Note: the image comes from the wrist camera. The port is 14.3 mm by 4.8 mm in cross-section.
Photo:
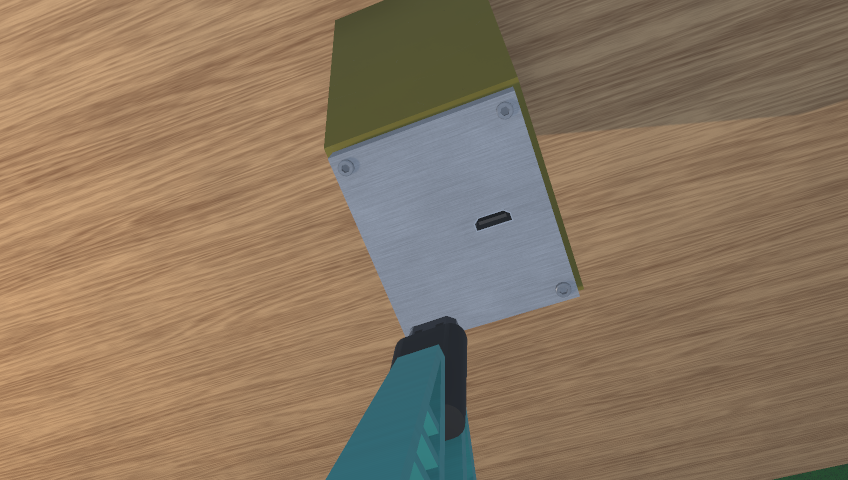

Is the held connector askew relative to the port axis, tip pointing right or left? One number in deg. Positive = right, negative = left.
+0.5

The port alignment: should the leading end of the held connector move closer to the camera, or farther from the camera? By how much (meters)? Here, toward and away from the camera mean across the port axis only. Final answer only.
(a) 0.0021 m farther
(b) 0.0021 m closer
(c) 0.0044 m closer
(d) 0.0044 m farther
b

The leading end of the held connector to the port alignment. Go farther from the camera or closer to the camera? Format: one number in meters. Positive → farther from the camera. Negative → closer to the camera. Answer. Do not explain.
-0.0021

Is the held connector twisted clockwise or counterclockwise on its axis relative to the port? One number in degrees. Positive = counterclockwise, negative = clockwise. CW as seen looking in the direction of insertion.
+2.0

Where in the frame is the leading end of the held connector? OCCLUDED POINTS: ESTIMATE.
(433, 327)

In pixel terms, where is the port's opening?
(492, 219)

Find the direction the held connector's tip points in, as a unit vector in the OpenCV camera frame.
[0.08, -0.35, 0.93]

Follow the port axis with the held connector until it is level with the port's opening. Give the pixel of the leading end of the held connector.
(443, 225)

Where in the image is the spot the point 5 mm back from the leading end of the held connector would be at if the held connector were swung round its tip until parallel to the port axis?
(432, 336)
